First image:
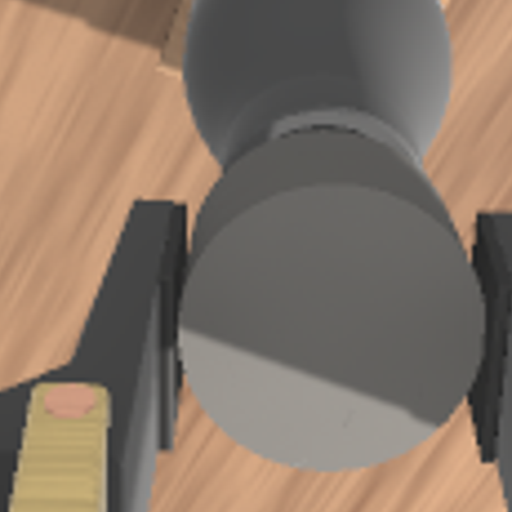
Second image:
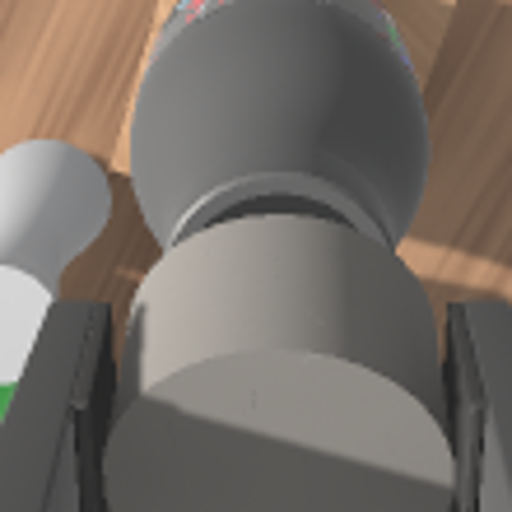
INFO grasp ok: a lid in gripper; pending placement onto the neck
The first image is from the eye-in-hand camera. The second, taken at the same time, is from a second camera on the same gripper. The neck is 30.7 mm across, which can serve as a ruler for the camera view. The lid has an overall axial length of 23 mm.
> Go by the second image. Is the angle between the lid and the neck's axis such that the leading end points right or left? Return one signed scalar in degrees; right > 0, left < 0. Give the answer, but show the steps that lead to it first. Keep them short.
Leading end at (282, 339)
20 mm back along its center line: (278, 464)
If it were straight, that would be at (282, 434)
The difference has a component of 4.1 px left
At about 9.61 px/mm, that's 4.1 / 9.61 = 0.4 mm
Its back end leans asin(0.4 / 20) = 1° that way, so its leading end points right
Answer: 1
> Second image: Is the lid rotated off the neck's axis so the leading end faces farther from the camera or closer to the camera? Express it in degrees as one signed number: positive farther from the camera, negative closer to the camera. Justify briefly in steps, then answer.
If it were straight, the lid would be seen about 29° from end-on
It's seen about 40° from end-on
Its back end leans 40 - 29 = 11° farther from the camera, so its leading end points closer to the camera
Answer: -11
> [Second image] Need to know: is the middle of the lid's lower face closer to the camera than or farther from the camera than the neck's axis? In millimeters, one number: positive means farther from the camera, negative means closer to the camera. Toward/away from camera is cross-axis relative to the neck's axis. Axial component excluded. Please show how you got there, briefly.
The second image: leading end at (282, 339), neck at (279, 284)
The first image: leading end at (322, 258), neck at (322, 202)
Let g be the gap along the axis, d the offset away from the second image's camera, and s the offset to the right in the second image
s ≈ 0.3 mm
In the second image it looks 6.4 mm out along the axis: 0.45 g + 0.89 d = 6.4
In the first image it looks 7.5 mm out along the axis: 0.5 g - 0.86 d - 0.07 s = 7.5
Solving: g = 14.7 mm, d = -0.2 mm
Answer: -0.2
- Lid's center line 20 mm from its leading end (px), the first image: (331, 321)
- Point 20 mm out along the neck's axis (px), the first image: (325, 279)
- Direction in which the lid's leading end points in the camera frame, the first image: [-0.03, -0.21, 0.98]
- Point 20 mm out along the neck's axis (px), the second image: (279, 364)
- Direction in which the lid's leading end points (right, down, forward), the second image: [0.02, -0.53, 0.85]
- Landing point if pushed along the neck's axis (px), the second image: (281, 282)
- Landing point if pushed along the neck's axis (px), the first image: (320, 203)
